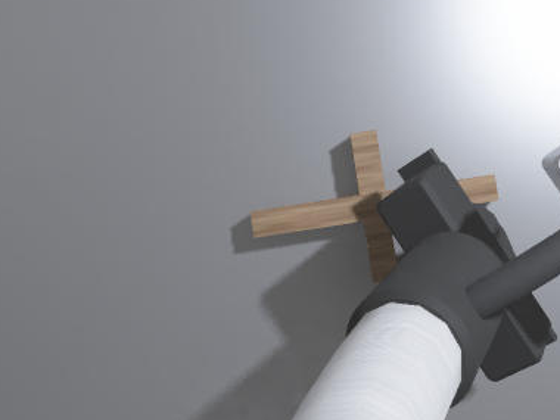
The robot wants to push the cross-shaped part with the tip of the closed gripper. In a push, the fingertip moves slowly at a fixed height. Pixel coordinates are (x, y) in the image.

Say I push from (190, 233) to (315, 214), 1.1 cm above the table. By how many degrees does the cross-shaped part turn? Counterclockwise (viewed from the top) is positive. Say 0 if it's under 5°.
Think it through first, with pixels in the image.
In the image, it goes mostly right.
The center of mass is at (374, 205).
The push's line passes through the center of mass.
Pushing right, through the center of mass, slides it with almost no turn.
Answer: 0
